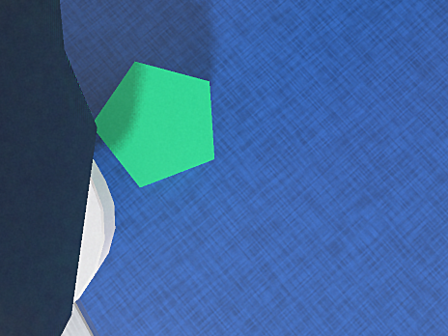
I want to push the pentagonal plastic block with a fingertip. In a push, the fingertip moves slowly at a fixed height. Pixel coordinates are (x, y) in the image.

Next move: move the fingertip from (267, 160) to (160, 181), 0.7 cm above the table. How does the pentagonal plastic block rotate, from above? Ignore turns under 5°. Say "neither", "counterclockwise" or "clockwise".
clockwise
